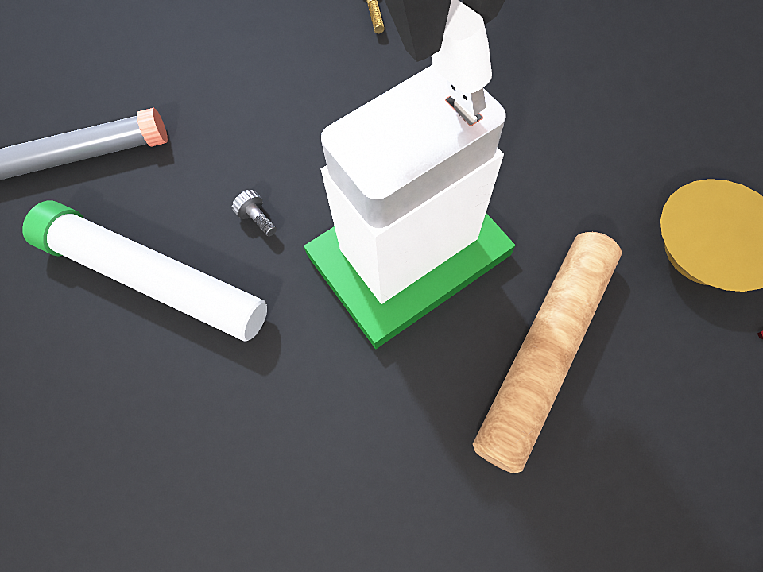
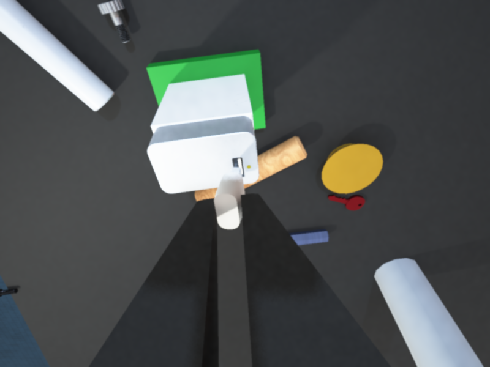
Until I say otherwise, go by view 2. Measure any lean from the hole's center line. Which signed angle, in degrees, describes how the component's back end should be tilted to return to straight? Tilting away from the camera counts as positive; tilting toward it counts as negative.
+10°
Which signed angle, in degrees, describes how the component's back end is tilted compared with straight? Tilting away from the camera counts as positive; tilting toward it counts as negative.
-10°
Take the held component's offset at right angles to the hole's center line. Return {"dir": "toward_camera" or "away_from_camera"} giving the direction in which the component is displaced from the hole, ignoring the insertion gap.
{"dir": "away_from_camera"}
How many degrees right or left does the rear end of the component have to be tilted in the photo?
11° right.
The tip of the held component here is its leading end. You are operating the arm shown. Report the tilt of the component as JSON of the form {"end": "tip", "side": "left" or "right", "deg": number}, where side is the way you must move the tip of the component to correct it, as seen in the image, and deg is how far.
{"end": "tip", "side": "left", "deg": 11}
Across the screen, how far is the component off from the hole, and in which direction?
0.8 mm to the left
